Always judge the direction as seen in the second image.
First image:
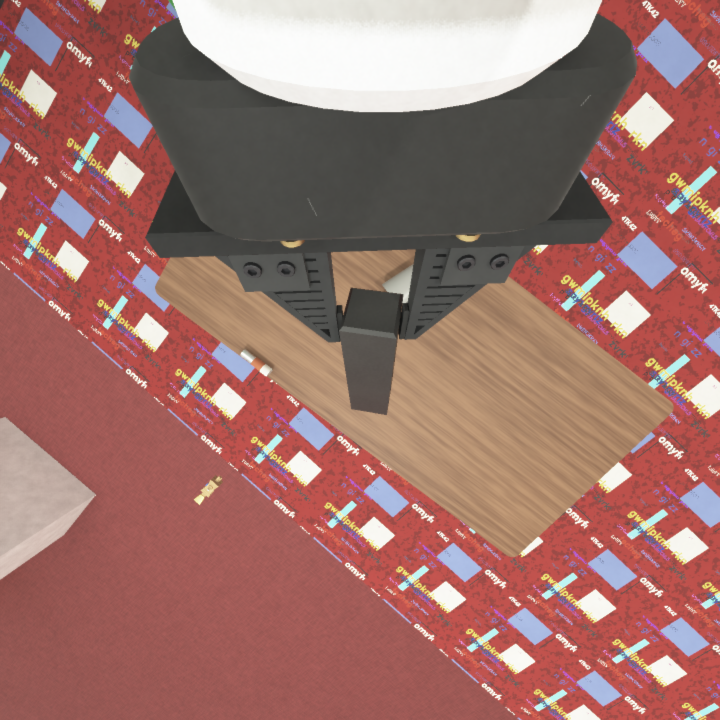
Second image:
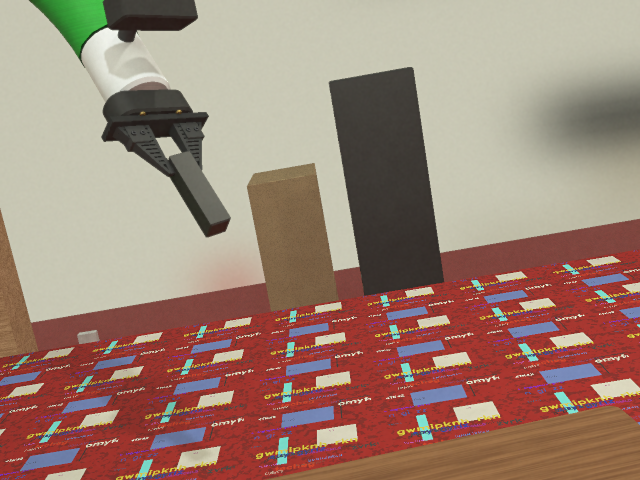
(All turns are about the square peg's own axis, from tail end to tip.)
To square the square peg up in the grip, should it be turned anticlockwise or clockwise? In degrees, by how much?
Clockwise, 13°

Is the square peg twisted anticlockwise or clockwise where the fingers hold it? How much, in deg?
Anticlockwise, 13°
